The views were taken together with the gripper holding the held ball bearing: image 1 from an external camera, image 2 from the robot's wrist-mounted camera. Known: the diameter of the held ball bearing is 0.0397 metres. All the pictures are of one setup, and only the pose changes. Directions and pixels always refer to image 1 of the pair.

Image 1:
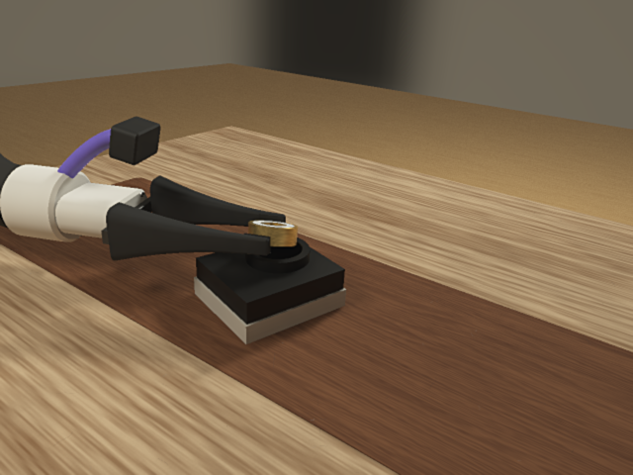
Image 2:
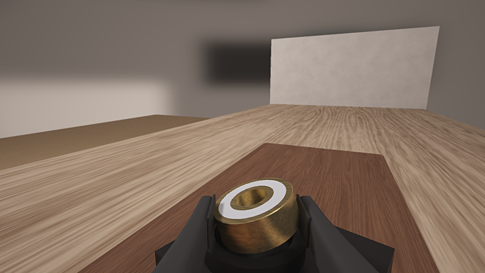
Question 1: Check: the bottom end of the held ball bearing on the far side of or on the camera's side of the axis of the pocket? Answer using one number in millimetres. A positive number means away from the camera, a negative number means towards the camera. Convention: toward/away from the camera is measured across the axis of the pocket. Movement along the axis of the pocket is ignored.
-1.9
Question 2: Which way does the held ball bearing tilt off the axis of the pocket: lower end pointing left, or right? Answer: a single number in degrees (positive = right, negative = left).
-4
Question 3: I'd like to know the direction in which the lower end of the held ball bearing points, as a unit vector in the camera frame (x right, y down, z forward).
[-0.11, 0.98, 0.14]

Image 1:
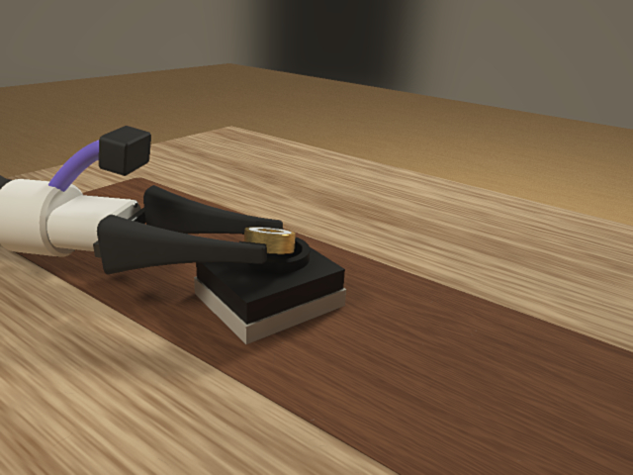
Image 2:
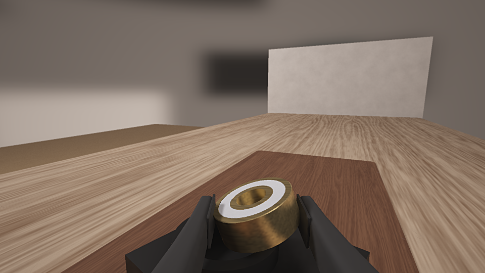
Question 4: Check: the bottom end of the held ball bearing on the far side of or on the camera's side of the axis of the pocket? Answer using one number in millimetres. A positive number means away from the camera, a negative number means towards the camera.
-15.8
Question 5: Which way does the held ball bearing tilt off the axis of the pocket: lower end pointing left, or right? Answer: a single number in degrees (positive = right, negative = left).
-4
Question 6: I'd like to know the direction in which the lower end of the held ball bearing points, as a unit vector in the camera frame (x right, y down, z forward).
[-0.10, 0.99, 0.12]

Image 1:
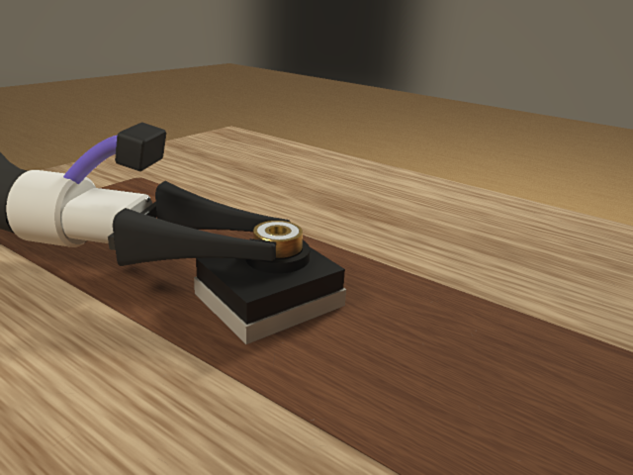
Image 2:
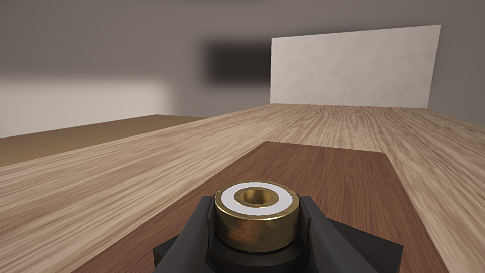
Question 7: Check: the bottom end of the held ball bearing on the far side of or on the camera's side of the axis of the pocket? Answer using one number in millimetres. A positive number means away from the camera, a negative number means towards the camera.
0.0
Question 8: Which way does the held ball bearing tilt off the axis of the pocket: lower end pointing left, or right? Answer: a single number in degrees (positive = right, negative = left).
0
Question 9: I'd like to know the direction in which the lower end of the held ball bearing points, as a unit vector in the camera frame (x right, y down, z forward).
[-0.05, 0.90, 0.43]

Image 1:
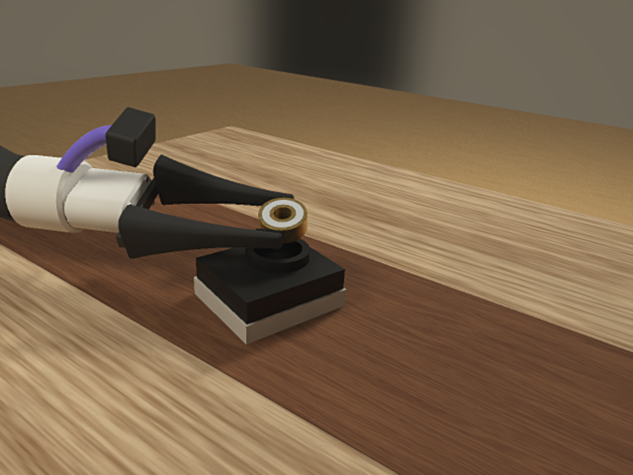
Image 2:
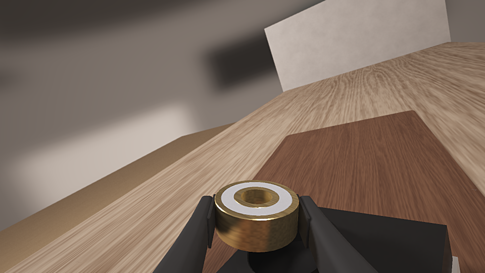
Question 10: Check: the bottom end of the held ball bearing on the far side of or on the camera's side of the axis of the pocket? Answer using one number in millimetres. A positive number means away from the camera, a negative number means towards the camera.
10.1
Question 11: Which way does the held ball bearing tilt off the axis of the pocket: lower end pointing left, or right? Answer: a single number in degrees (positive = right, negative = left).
4
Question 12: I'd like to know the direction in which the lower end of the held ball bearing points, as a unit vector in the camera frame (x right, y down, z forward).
[0.00, 0.72, 0.70]
